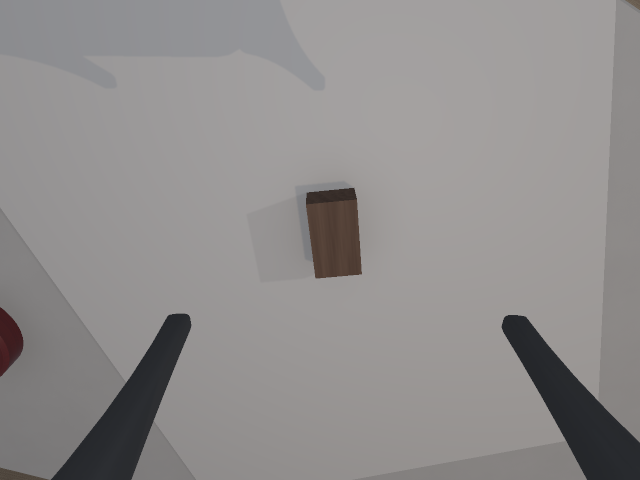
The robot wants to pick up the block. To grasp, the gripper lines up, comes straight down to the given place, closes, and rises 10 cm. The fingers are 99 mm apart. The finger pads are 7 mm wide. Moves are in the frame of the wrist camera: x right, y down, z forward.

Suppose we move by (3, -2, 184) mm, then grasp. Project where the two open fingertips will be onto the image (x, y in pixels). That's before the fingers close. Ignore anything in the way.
(271, 269) and (398, 270)

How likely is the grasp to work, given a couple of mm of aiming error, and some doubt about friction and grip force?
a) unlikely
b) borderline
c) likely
b
